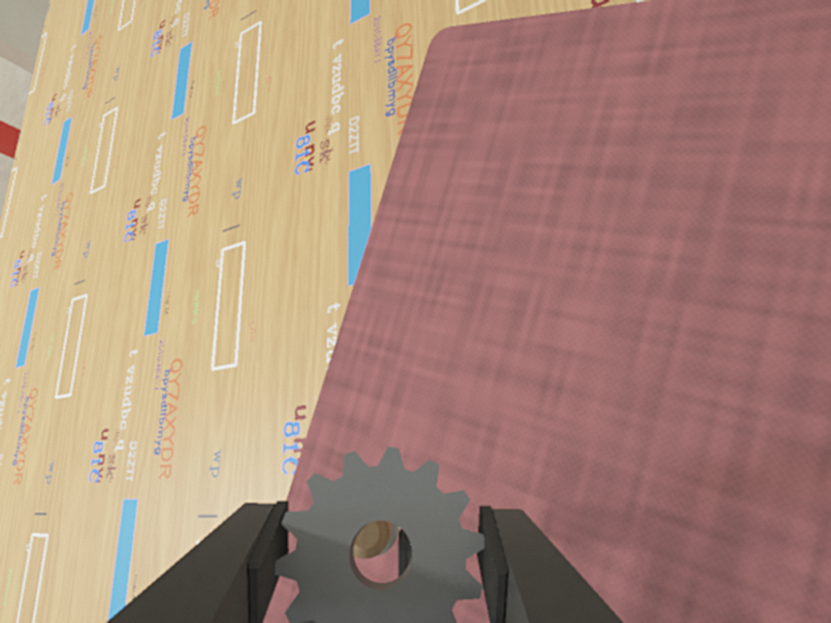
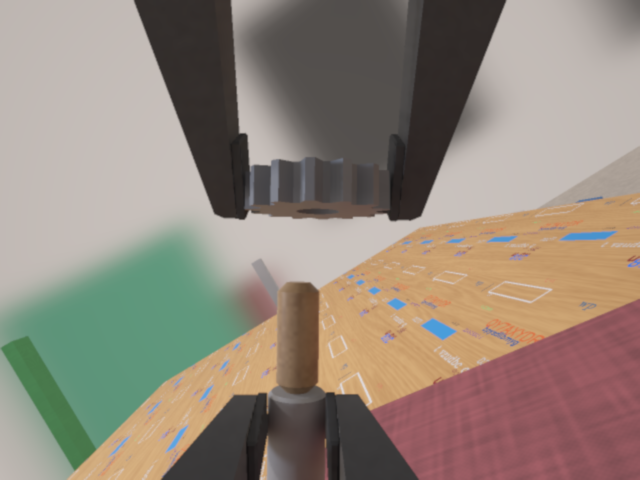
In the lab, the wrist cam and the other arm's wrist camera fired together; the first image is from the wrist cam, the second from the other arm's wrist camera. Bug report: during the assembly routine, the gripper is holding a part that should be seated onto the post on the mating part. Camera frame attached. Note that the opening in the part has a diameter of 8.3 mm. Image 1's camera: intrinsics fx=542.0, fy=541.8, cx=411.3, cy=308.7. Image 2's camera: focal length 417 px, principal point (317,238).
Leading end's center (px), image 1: (382,550)
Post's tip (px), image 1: (365,533)
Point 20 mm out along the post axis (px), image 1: (354,542)
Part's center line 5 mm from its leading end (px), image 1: (381,553)
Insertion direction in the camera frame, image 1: [-0.01, 0.33, 0.94]
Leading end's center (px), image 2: (317,211)
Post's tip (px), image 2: (298,282)
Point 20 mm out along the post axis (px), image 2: (300,179)
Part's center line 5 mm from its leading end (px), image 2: (317,185)
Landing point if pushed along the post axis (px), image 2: (316,282)
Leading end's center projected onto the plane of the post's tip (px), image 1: (385,543)

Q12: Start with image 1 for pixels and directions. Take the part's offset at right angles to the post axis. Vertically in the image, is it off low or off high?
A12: Low

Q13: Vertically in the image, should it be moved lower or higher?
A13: Higher

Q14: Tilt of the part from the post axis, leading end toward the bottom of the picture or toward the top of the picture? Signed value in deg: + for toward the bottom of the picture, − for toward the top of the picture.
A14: 1

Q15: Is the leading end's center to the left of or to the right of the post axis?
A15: Right

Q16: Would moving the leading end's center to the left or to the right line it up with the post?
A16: Left
